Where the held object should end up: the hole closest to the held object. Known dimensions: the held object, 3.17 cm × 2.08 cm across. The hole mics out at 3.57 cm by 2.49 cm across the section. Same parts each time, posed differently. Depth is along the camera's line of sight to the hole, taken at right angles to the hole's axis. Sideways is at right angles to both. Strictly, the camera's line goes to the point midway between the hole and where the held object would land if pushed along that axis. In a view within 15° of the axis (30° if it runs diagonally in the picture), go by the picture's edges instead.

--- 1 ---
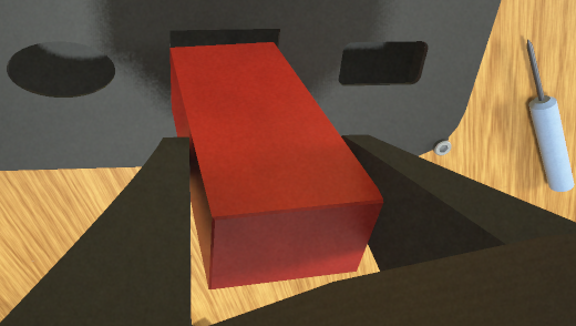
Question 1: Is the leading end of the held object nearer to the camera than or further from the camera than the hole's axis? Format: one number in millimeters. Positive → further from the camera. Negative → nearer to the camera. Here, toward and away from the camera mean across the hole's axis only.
-1.1
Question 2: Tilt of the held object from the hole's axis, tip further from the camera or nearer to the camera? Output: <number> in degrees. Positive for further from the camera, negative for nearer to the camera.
-10.9
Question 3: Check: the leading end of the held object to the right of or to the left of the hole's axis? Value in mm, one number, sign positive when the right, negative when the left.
-2.0
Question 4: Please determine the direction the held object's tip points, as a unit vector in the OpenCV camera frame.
[-0.15, -0.62, 0.77]

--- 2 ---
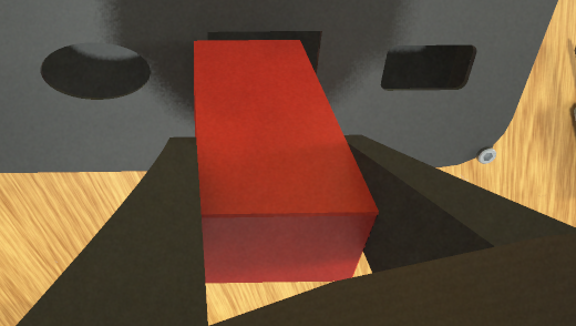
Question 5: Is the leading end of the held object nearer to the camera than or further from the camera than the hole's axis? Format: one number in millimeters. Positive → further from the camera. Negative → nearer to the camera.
-4.0
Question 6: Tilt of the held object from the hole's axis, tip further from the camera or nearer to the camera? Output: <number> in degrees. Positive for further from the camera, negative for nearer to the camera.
-10.0
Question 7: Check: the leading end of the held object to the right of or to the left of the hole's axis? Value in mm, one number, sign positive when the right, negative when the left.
-5.3
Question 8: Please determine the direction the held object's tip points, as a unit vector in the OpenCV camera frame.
[-0.02, -0.65, 0.76]

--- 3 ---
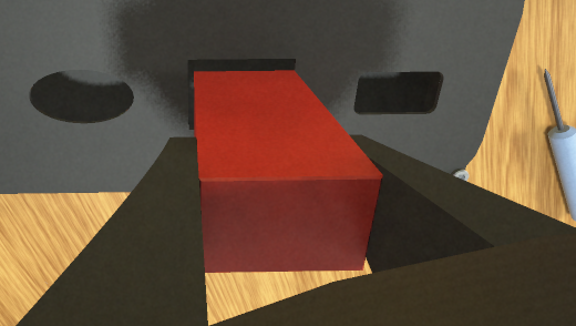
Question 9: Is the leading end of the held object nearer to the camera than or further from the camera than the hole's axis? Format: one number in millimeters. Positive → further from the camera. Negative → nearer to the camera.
0.0
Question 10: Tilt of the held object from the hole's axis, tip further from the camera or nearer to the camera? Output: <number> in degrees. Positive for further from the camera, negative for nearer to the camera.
0.0
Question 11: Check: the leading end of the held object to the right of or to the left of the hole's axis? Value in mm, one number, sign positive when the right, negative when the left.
0.0
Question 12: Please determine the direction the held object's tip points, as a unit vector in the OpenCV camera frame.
[-0.01, -0.44, 0.90]

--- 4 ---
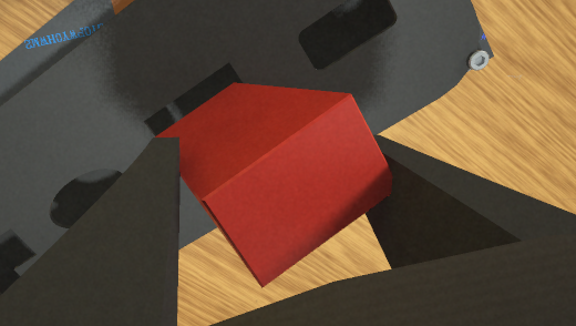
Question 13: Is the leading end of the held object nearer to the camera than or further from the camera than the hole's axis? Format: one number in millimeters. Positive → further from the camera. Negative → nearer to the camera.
2.4
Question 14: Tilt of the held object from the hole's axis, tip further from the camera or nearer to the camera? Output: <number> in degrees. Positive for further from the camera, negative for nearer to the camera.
11.4
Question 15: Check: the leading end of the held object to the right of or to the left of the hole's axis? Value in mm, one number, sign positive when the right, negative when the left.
1.6
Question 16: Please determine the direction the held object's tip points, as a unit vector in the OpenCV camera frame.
[-0.21, -0.19, 0.96]
